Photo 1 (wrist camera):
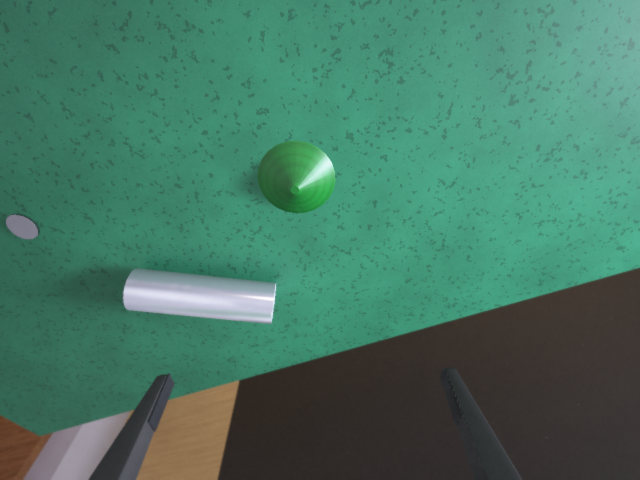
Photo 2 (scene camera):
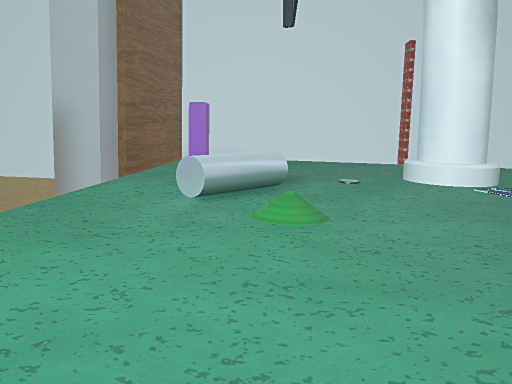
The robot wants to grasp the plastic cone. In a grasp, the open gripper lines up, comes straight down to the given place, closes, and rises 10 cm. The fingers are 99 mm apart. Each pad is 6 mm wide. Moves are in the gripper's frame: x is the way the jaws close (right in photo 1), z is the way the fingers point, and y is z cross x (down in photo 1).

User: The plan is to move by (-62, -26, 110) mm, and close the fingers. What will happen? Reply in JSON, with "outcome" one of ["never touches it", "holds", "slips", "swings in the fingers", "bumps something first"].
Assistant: {"outcome": "bumps something first"}

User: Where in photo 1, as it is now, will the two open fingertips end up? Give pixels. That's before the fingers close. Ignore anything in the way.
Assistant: (126, 191) and (289, 184)

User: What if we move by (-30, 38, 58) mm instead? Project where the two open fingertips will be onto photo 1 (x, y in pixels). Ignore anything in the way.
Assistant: (177, 328) and (347, 323)
